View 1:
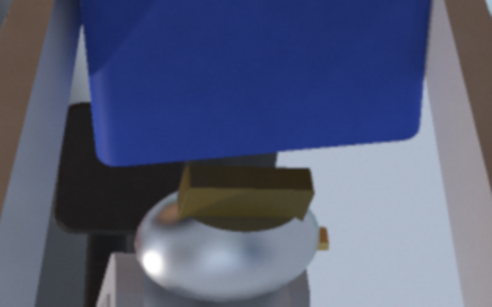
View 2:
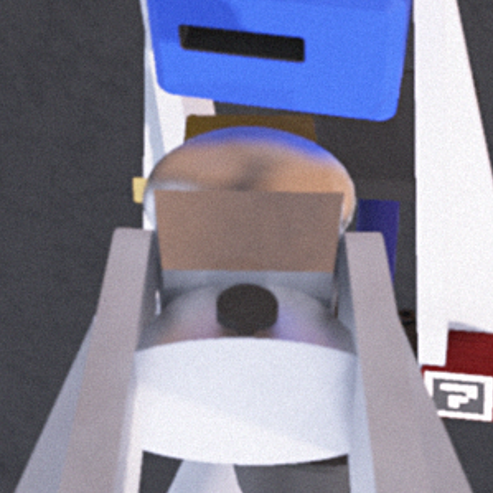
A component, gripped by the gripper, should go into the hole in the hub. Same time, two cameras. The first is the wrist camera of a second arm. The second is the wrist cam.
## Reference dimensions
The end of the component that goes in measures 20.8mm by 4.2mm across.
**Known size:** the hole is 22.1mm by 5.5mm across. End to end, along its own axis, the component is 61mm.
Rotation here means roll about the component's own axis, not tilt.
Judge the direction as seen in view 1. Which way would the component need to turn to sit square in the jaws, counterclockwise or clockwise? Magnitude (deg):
0 deg
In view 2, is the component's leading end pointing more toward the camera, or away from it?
away
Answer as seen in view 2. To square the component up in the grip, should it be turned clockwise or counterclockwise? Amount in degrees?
0 deg
